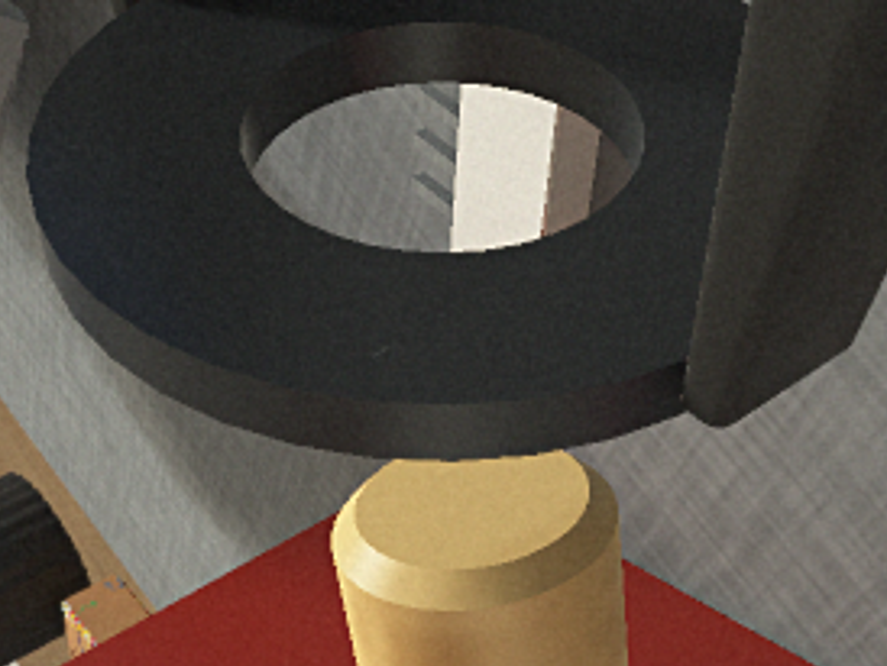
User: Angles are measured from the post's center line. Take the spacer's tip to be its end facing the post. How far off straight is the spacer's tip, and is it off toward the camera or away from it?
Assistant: 11°, away from the camera

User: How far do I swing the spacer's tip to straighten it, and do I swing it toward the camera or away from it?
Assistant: 11°, toward the camera

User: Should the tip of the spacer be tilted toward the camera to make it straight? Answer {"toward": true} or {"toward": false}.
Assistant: {"toward": true}

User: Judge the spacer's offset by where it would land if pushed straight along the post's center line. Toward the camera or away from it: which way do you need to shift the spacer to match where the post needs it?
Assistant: Away

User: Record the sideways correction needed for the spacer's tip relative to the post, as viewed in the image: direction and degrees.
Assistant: Right, 7°

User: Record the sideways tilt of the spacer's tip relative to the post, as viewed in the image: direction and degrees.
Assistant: Left, 7°

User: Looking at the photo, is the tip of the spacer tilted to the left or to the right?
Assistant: To the left.

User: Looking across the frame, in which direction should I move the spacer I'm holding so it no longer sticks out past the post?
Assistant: To the left.

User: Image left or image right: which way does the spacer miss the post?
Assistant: Image right

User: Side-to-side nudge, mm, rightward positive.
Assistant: -0.9 mm
